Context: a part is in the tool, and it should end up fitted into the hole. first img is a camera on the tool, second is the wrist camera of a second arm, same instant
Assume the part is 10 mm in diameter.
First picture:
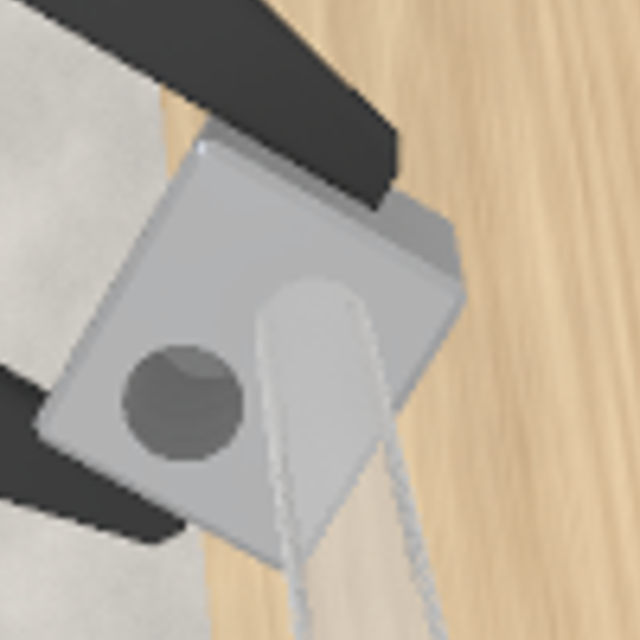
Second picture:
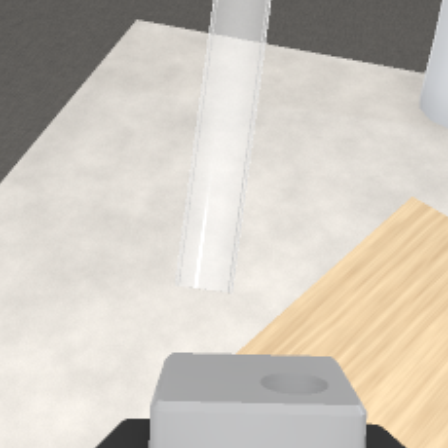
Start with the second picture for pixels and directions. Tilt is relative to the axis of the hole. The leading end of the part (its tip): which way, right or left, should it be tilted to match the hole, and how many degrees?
Right, 5.5°
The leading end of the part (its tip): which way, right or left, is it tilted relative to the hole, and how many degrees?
Left, 5.5°
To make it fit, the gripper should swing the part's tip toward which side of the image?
Right
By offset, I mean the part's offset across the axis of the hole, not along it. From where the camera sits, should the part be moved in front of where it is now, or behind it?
in front
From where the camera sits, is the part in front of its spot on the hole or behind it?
behind
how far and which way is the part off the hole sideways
15.8 mm left
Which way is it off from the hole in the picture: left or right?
Left
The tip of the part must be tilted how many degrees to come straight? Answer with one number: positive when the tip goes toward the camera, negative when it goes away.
-11.0°
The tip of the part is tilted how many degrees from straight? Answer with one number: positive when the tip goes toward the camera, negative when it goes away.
+11.0°
